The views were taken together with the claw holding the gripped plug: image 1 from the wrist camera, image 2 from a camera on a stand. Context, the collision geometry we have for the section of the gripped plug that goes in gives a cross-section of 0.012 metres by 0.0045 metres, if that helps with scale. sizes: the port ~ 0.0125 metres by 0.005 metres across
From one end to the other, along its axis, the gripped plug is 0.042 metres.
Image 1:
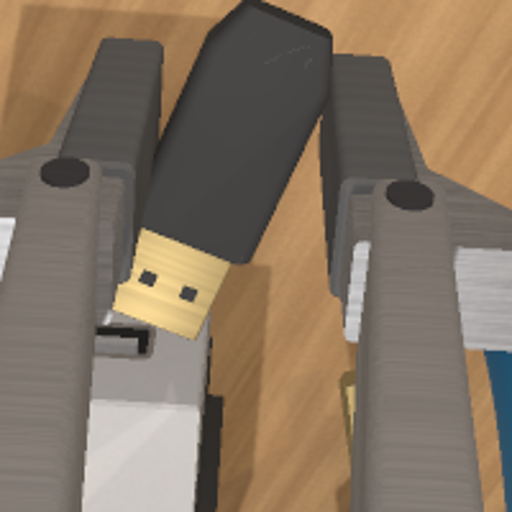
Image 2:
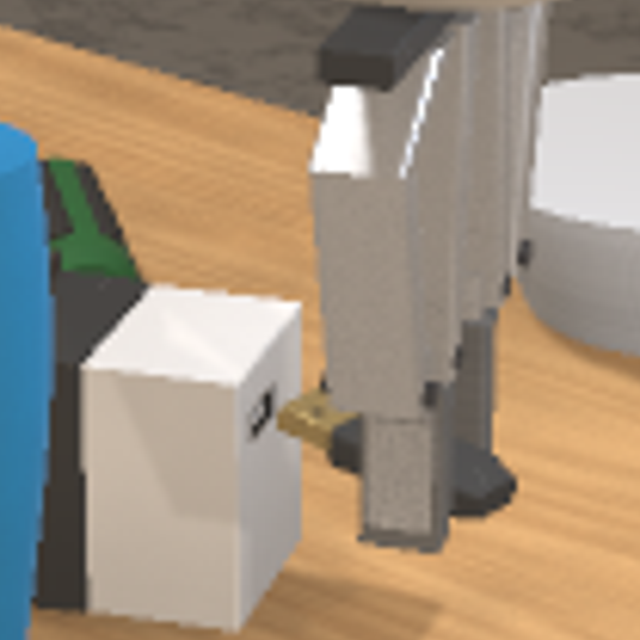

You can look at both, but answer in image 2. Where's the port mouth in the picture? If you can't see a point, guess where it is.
(262, 413)

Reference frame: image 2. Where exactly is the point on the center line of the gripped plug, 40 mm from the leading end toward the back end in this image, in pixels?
(489, 495)

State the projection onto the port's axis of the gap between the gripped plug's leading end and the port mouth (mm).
9 mm

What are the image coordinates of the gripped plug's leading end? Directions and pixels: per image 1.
(151, 315)

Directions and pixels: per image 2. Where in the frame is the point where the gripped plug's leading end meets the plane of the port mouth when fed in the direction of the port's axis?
(249, 400)

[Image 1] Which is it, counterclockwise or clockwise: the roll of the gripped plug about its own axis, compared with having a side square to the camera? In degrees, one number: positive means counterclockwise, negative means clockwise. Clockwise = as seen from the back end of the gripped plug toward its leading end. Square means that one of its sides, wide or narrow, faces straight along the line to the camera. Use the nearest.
9

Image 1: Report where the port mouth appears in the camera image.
(100, 339)

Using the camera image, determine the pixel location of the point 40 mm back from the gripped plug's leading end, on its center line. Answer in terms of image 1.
(283, 30)

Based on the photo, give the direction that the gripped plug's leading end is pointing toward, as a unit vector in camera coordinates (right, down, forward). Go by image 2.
[-0.83, -0.38, 0.41]

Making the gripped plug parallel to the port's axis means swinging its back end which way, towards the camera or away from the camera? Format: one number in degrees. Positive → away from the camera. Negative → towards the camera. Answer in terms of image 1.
-6

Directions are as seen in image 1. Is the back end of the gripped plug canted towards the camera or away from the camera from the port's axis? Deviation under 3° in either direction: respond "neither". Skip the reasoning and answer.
away

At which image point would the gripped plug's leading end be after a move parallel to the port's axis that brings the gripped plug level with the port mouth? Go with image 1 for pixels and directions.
(148, 371)

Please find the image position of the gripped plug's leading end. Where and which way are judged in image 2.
(297, 406)

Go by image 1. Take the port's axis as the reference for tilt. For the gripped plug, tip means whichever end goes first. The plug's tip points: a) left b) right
a

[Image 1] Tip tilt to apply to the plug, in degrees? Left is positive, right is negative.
-21°

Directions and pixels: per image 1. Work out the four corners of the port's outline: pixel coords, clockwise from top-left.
(56, 323), (150, 329), (146, 355), (49, 349)

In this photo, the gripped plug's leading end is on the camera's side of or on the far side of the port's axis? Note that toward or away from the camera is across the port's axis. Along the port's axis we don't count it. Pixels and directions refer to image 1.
camera's side

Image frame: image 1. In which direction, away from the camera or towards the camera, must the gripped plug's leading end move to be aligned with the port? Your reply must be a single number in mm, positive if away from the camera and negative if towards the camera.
6

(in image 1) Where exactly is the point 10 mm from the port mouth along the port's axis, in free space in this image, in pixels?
(102, 275)

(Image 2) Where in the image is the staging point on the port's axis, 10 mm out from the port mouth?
(317, 420)

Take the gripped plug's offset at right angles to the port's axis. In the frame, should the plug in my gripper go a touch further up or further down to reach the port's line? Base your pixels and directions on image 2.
down

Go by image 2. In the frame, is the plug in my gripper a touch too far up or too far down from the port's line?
up
